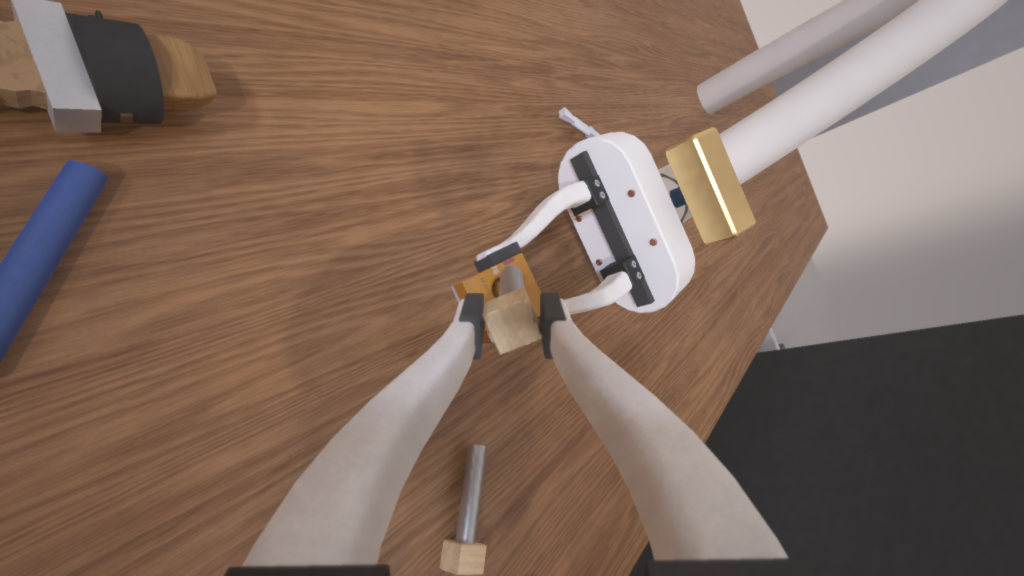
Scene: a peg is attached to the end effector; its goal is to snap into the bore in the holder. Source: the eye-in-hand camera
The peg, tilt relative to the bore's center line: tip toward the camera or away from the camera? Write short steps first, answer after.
Tip at (511, 276)
50 mm back along its center line: (512, 321)
If it were straight, that would be at (572, 255)
The difference has a component of 65.1 px toward the camera
At about 2.76 px/mm, that's 65.1 / 2.76 = 23.6 mm
Its back end leans asin(23.6 / 50) = 28° that way, so its tip points away from the camera
=> Away
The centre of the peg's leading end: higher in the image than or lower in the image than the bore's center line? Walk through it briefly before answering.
Tip at (511, 276), bore at (504, 288)
Gap along the axis ≈ 9.0 mm
Pushed straight in, it lands at (503, 278)
Its miss has a component of 9.9 px up in the image
Scale that way ≈ 2.25 px/mm
Offset = 9.9 / 2.25 = 4.4 mm
=> Higher
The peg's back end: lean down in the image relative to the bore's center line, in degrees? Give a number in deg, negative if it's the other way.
+17
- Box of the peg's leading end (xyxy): [500, 265, 522, 286]
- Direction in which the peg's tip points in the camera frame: [-0.01, -0.32, 0.95]
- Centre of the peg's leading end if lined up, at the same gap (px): (512, 286)
